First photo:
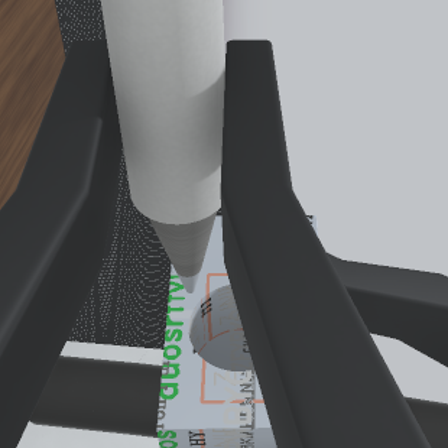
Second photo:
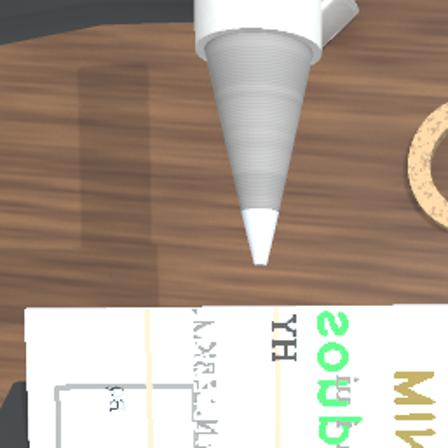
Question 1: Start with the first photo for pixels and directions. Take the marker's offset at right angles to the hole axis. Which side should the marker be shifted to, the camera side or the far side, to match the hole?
The camera side, 3 mm.
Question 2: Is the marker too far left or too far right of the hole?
left
